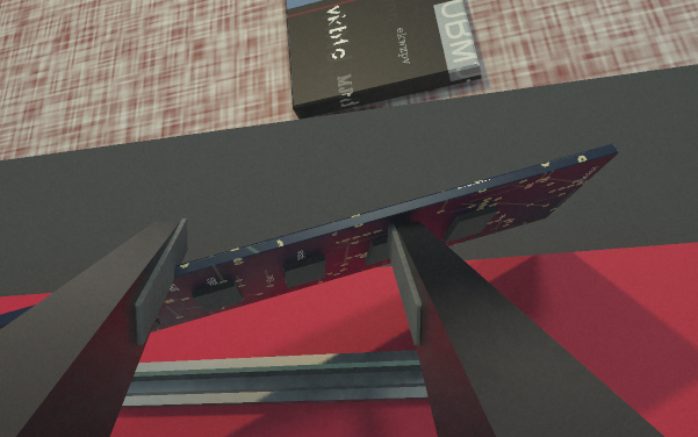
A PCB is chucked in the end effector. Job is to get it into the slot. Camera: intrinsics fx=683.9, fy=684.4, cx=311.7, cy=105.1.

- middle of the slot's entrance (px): [265, 379]
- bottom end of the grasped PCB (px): [297, 285]
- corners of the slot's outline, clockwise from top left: [53, 379], [521, 359], [524, 378], [49, 395]
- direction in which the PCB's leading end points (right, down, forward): [0.00, 0.43, 0.90]
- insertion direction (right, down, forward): [0.29, 0.51, 0.81]
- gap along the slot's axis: 16 mm
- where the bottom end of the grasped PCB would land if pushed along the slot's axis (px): [320, 308]
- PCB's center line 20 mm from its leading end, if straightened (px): [258, 248]

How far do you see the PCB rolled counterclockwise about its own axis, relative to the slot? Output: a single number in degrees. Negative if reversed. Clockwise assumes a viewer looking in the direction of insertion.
15.9

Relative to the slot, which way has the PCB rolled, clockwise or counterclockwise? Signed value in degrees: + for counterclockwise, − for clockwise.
15.9

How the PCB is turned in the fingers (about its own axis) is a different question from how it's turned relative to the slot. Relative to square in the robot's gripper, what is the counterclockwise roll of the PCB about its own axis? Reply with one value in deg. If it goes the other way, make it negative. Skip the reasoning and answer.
15.9

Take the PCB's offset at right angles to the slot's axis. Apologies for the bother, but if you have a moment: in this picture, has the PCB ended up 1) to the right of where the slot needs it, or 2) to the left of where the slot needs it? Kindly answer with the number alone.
1

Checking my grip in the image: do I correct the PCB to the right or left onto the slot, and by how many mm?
Left, 11 mm

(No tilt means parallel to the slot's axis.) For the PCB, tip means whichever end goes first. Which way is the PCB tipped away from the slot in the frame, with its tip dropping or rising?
rising

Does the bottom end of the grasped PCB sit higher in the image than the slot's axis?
yes

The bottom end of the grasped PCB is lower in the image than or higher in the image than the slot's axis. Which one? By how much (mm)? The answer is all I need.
13 mm higher
